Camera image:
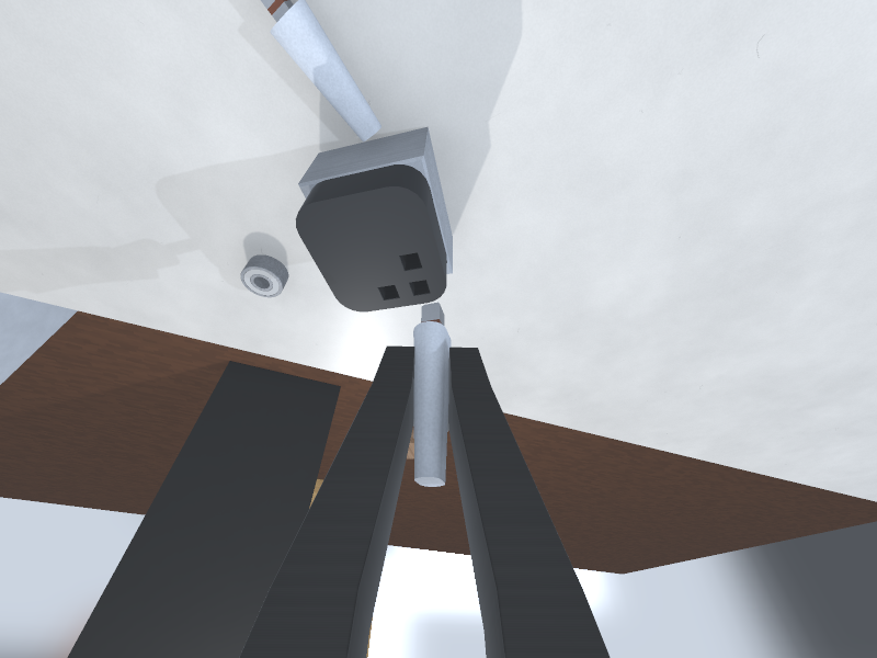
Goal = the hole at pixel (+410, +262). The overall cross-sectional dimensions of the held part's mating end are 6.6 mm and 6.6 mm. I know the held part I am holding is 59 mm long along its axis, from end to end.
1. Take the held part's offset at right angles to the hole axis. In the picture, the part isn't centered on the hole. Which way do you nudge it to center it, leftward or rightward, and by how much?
Leftward, 10 mm
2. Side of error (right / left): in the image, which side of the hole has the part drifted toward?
Right
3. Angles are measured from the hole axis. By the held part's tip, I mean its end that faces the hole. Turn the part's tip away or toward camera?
away
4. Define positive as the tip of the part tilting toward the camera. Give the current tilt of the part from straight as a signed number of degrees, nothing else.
6.6
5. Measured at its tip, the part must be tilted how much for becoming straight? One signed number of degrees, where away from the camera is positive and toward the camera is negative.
+6.6°
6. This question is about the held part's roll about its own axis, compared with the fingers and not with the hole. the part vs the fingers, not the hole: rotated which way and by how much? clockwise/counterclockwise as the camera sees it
counterclockwise, 16.8°
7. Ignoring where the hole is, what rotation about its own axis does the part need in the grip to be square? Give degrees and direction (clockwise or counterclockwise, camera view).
16.8° clockwise
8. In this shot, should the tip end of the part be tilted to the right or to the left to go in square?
It should be tilted to the right.
